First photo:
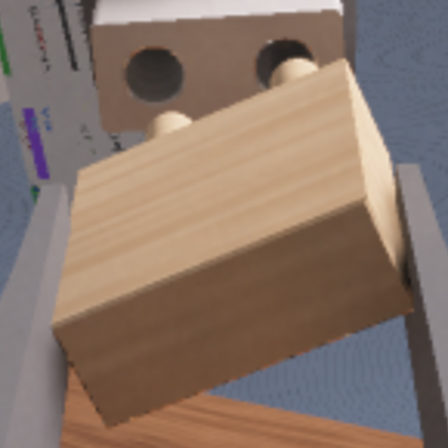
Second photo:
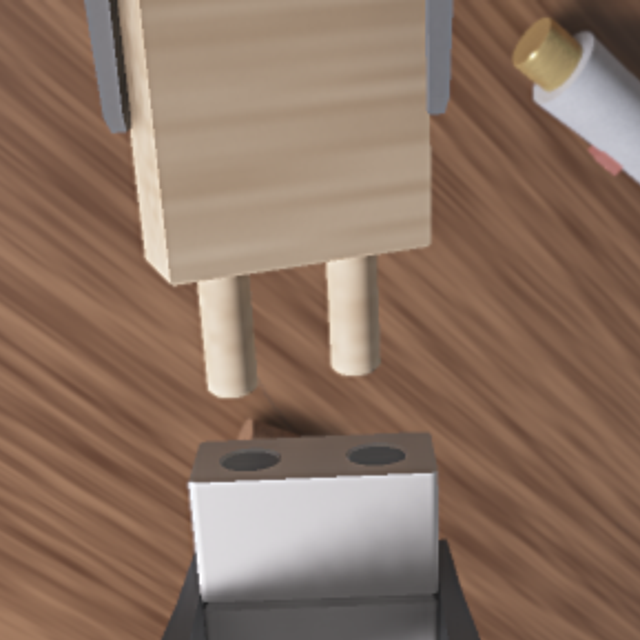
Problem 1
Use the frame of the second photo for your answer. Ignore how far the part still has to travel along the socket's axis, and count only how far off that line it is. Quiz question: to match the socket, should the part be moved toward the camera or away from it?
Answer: Toward it

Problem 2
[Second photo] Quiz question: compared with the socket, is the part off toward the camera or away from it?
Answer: Away from it

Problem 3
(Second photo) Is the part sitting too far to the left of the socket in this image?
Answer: Yes

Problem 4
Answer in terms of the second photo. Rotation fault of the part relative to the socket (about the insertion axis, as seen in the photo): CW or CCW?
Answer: CCW

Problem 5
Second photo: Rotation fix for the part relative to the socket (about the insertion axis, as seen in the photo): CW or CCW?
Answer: CW

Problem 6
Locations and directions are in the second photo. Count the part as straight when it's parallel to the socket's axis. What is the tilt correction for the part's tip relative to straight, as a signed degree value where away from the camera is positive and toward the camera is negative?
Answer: -2°

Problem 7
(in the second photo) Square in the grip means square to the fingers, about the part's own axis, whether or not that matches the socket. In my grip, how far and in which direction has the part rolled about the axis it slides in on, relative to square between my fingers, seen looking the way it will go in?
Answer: 21° counterclockwise

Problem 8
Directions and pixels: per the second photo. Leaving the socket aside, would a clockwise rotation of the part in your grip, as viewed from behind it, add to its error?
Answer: No
